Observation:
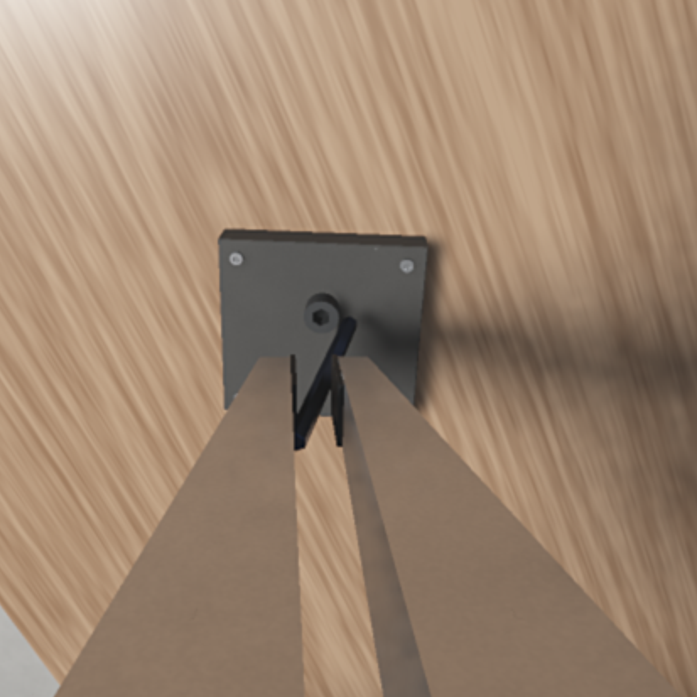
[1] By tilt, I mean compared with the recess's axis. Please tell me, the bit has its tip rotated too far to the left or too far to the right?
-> Too far to the right.
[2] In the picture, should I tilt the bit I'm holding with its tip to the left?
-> Yes
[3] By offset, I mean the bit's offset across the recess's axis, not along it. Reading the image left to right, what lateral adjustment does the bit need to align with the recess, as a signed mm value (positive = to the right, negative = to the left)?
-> -8.4 mm
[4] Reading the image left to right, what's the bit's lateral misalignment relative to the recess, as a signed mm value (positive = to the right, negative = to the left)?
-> +8.4 mm
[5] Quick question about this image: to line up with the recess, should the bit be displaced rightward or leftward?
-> It should be displaced leftward.
